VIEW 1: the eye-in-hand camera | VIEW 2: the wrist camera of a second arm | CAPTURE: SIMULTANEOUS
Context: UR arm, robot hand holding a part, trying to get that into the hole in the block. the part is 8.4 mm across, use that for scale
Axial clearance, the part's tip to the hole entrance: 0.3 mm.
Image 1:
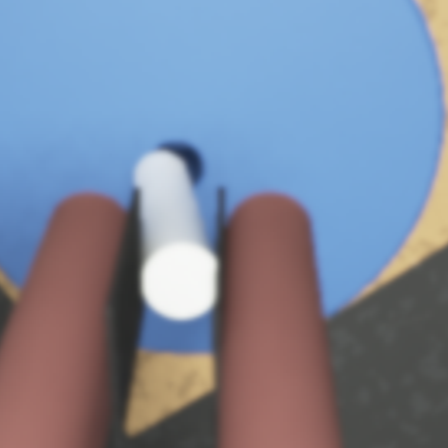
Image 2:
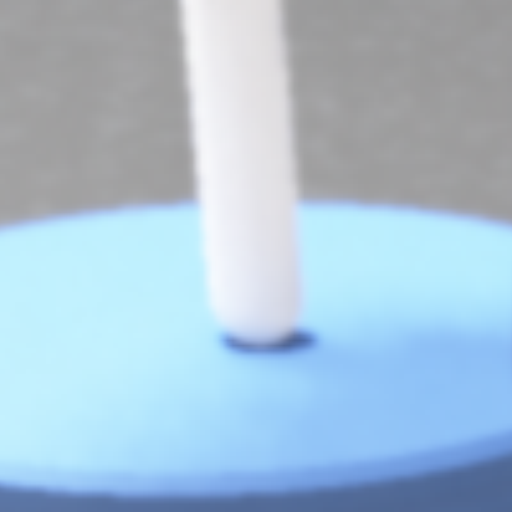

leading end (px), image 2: (262,342)
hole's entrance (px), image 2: (271,336)
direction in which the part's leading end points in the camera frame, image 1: [-0.12, -0.25, 0.96]
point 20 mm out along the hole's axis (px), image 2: (264,123)
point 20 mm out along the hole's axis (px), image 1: (173,212)

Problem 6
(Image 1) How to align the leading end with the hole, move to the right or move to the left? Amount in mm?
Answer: right, 2.6 mm
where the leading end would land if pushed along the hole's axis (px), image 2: (262,345)
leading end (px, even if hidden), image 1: (159,172)

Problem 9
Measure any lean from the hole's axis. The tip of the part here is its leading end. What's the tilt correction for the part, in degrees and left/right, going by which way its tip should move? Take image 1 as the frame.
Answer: 3.8° right

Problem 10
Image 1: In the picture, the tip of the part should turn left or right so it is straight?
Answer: right
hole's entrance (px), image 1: (175,168)

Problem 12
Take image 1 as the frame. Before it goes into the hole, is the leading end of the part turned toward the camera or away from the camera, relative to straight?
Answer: away

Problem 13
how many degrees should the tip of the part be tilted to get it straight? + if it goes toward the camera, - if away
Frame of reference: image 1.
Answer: +6.3°
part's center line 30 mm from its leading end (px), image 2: (233,13)
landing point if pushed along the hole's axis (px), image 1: (159,172)

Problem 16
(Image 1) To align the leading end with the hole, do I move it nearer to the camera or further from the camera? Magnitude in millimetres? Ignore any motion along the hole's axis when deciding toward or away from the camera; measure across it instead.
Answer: nearer, 0.7 mm

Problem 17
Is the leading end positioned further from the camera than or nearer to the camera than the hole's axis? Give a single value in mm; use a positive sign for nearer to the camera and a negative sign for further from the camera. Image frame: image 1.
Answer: -0.7
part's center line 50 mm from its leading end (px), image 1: (178,265)
